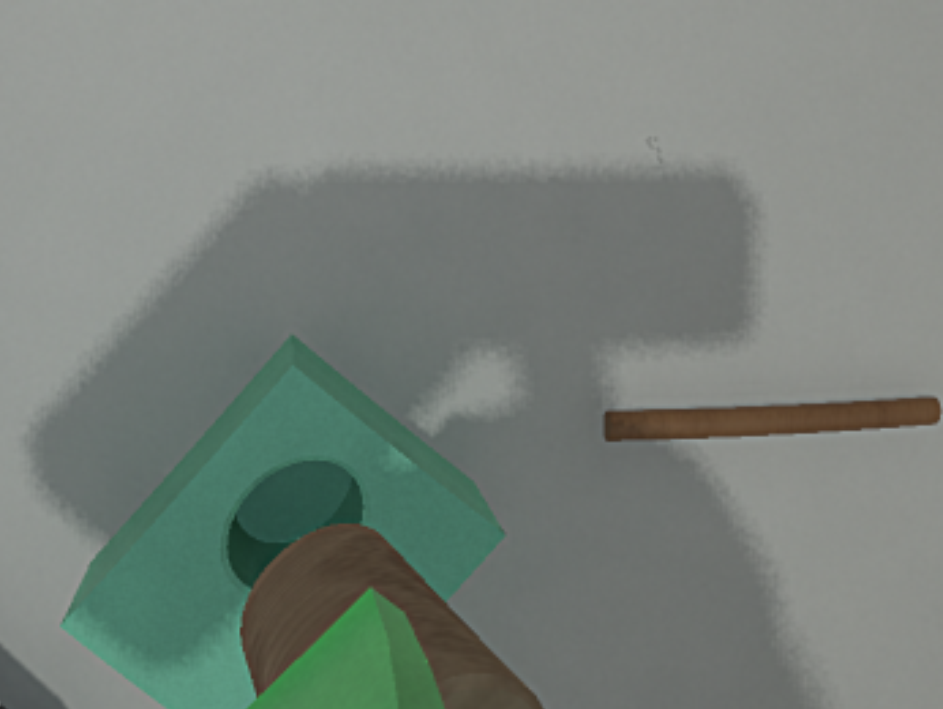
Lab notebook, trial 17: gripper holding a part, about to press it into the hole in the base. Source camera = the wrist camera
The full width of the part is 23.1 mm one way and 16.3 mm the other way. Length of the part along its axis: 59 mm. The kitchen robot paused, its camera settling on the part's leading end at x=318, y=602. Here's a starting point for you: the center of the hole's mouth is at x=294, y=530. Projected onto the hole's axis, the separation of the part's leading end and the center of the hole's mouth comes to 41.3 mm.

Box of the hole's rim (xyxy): [226, 462, 363, 595]
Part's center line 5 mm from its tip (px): x=324, y=613
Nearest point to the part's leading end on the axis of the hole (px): x=298, y=627
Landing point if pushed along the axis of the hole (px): x=311, y=509
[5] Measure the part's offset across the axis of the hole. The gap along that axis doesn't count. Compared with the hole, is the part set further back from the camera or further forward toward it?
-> Further forward
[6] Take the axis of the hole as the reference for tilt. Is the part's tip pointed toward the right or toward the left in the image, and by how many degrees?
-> Toward the left, 7.0°
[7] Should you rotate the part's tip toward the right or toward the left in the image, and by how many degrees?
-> Toward the right, 7.0°
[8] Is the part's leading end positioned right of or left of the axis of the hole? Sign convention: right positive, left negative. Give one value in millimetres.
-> 2.7
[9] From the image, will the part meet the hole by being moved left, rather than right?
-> Yes
